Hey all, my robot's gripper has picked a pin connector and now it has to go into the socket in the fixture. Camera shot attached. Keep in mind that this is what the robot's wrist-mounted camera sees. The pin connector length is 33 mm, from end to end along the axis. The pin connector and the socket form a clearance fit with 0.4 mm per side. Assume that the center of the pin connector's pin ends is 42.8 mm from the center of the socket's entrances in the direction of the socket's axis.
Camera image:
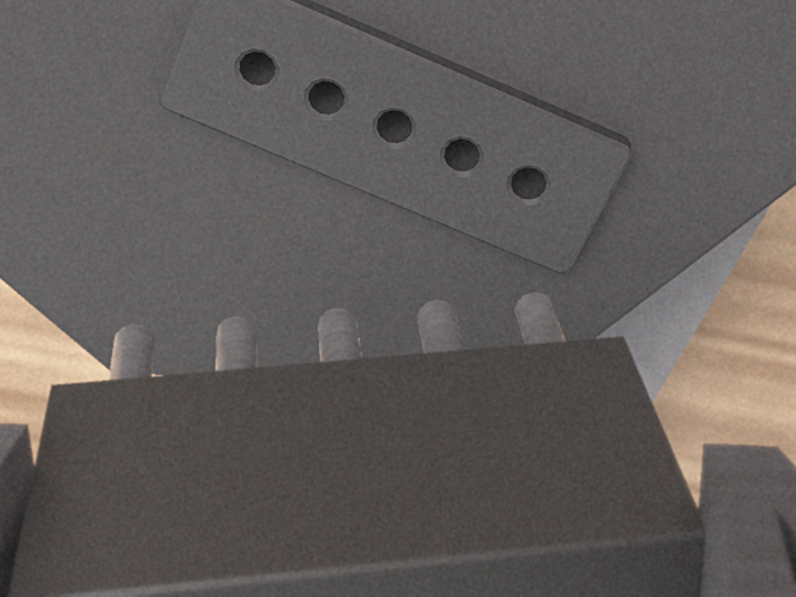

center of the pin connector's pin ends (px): (337, 324)
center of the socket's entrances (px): (394, 128)

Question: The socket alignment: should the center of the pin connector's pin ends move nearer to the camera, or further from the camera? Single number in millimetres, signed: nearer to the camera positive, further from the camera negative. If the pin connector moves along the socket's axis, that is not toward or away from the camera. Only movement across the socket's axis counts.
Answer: -1
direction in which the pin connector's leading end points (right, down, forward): [-0.14, -0.44, 0.89]

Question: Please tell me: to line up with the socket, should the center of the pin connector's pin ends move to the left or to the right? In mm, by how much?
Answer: 1 mm right
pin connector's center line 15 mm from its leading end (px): (350, 441)
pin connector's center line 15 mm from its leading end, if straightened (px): (308, 435)

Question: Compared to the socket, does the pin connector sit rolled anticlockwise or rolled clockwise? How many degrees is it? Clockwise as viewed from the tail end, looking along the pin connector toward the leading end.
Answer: 24.1° anticlockwise

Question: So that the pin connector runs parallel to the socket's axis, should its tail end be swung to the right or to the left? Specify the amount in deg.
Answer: 11.4° left
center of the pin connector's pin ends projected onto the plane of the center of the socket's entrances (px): (391, 118)
